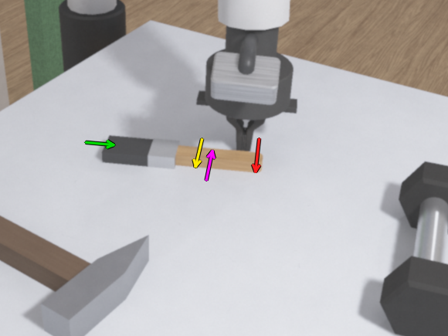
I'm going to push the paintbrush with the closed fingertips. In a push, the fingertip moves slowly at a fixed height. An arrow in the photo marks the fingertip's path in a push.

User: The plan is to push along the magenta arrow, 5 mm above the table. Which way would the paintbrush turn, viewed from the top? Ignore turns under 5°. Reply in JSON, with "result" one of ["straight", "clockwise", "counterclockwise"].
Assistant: {"result": "counterclockwise"}
